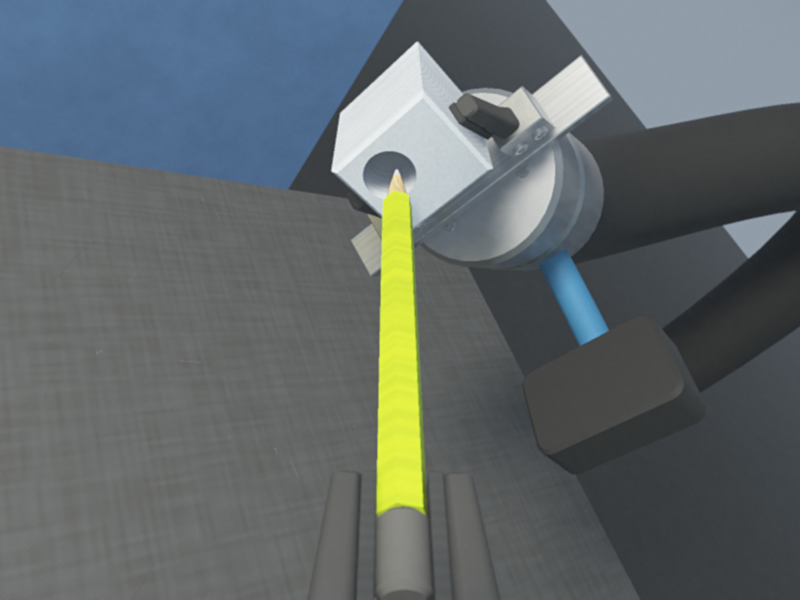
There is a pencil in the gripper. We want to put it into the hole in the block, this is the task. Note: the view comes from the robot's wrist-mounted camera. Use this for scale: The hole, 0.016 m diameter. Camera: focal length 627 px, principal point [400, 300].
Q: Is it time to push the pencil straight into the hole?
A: Yes. It's lined up and straight, so push it straight in.
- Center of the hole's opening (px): [389, 175]
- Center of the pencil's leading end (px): [396, 170]
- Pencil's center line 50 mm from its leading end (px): [398, 273]
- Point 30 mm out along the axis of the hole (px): [389, 231]
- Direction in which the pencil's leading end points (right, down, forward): [-0.01, -0.63, 0.78]
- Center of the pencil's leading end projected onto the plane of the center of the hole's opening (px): [396, 167]
